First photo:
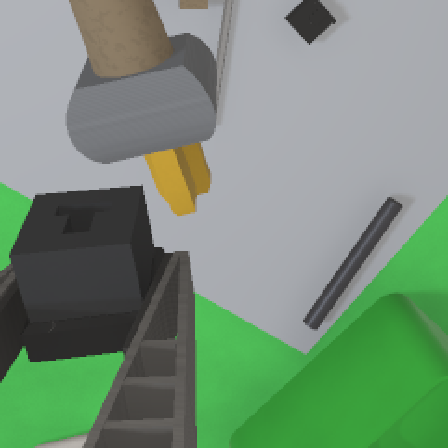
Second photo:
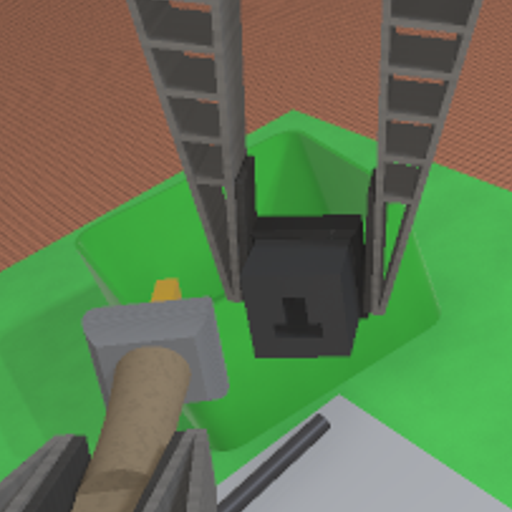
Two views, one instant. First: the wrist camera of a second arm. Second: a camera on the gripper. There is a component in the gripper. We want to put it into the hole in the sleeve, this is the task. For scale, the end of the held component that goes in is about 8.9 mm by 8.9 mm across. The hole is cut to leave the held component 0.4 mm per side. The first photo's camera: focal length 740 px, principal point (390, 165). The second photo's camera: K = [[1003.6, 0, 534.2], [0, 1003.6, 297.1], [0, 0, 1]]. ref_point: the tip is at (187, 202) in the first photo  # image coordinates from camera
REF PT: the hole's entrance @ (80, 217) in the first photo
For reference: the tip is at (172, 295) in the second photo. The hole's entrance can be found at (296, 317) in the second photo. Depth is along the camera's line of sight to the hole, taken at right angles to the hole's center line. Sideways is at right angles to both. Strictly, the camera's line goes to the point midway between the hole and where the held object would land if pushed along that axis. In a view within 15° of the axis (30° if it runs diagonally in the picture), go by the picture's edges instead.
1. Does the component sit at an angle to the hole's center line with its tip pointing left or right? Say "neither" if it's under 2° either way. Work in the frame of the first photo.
right

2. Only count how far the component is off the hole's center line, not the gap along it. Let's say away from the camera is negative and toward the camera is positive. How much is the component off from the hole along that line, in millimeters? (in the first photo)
+14.7 mm

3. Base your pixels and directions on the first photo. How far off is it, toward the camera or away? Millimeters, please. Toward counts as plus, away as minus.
+14.7 mm

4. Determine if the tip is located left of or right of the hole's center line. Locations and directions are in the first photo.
right

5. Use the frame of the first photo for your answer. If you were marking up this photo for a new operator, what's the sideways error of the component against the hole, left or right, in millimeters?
Right, 18.0 mm

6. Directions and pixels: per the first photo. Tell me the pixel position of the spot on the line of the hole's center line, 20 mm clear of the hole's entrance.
(56, 119)

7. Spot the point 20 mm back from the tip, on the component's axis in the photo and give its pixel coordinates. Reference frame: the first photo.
(148, 99)

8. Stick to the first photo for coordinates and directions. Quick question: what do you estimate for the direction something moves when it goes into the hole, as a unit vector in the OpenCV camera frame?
[0.00, 0.87, 0.49]

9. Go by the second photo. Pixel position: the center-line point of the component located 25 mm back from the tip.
(154, 368)

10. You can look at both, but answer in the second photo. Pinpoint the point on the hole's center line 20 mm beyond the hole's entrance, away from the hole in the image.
(276, 377)

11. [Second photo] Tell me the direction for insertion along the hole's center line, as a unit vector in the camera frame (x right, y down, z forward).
[-0.02, -0.53, 0.85]

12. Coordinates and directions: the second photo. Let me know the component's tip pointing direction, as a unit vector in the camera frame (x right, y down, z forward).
[-0.18, -0.50, 0.85]

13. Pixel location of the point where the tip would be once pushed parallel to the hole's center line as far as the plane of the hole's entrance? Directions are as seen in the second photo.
(184, 274)

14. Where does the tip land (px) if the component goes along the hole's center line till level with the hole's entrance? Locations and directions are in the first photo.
(193, 238)

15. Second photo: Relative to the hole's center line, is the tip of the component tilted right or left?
left
